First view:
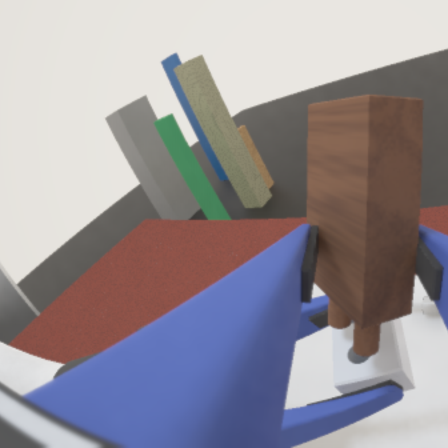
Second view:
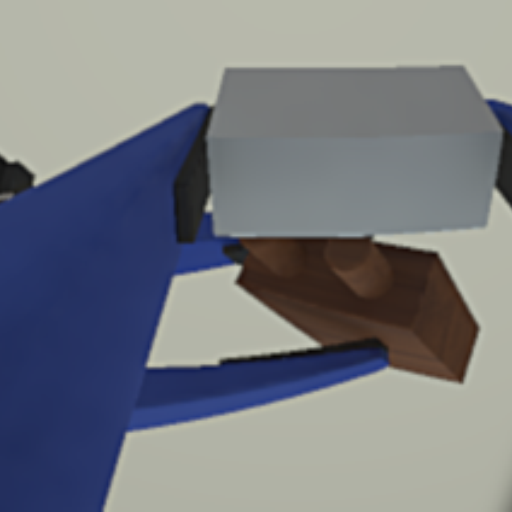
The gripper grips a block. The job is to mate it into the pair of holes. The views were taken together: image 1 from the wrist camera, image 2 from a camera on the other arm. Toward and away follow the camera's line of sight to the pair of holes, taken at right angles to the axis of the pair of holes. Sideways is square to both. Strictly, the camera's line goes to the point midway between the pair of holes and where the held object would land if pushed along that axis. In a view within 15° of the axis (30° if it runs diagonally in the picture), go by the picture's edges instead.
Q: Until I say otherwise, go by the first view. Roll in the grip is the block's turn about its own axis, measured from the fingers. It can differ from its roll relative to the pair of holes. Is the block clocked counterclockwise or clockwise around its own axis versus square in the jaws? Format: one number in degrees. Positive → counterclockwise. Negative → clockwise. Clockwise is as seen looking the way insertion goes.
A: +26
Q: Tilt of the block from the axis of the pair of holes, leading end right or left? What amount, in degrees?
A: 30 degrees left
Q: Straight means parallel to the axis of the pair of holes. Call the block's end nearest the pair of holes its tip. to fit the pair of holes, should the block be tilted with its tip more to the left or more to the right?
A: right
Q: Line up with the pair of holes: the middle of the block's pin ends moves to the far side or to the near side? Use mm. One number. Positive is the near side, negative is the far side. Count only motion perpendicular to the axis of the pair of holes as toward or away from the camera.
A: -6
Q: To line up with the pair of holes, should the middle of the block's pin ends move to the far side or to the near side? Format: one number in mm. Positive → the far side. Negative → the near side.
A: +6
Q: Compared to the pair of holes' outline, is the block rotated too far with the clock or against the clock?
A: against
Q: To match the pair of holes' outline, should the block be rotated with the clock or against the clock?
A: with
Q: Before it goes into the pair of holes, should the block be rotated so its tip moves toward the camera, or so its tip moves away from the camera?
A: It should be rotated so its tip moves away from the camera.
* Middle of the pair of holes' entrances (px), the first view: [357, 332]
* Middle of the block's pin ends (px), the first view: [351, 336]
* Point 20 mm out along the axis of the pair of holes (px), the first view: [334, 300]
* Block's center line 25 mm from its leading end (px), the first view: [354, 266]
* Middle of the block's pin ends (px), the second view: [299, 237]
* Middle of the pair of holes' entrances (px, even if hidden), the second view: [342, 201]
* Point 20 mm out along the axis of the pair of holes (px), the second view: [338, 290]
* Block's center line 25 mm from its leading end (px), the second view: [347, 286]
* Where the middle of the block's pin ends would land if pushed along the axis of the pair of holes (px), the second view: [299, 200]
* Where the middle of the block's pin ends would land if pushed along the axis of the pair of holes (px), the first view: [360, 348]
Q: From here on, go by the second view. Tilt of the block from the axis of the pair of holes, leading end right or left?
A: Left
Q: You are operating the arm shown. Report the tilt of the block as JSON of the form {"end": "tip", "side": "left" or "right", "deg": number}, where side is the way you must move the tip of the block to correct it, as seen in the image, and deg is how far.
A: {"end": "tip", "side": "right", "deg": 21}
